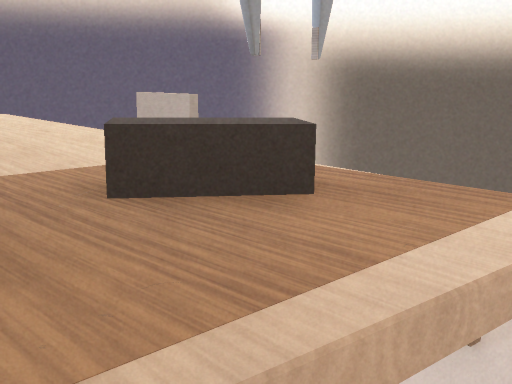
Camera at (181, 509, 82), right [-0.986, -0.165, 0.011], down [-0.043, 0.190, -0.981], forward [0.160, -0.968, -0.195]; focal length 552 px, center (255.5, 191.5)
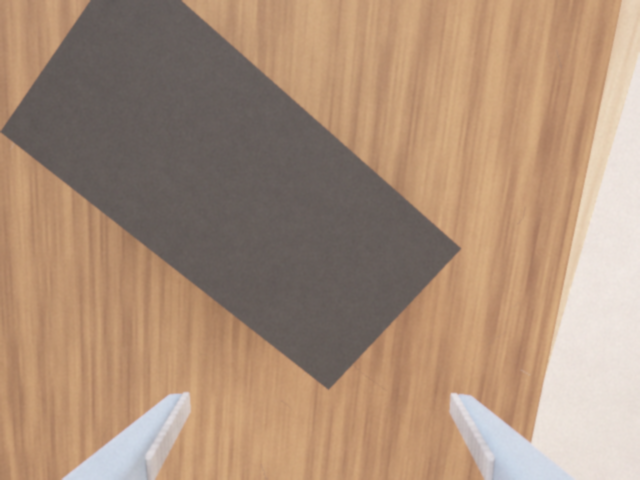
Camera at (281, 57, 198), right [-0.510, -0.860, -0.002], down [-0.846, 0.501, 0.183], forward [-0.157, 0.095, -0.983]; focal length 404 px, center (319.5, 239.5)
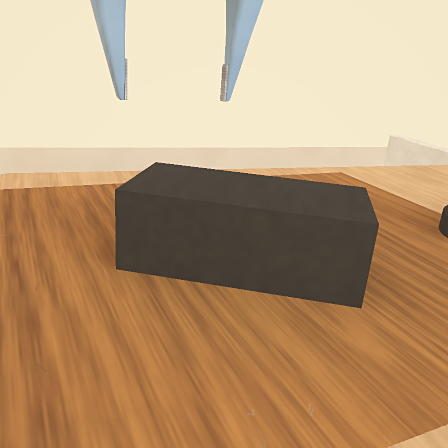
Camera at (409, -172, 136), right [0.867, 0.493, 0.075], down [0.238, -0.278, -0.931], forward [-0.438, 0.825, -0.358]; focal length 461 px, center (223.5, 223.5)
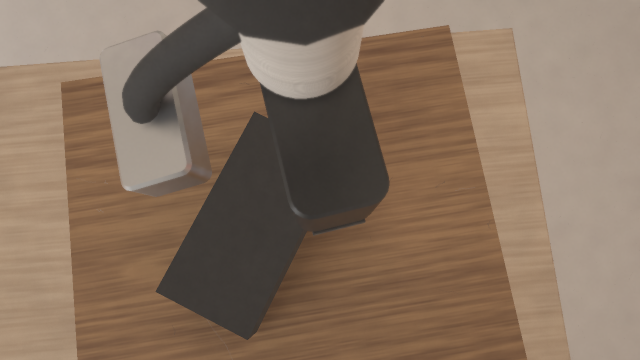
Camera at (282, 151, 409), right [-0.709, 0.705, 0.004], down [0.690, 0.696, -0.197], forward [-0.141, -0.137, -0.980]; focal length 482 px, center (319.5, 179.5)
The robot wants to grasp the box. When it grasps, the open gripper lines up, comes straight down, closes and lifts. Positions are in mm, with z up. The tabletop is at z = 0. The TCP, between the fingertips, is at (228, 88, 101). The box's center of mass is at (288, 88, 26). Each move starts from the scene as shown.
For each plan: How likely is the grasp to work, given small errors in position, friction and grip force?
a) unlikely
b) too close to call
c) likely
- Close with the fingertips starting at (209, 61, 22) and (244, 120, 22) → a
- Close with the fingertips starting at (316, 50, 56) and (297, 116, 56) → a
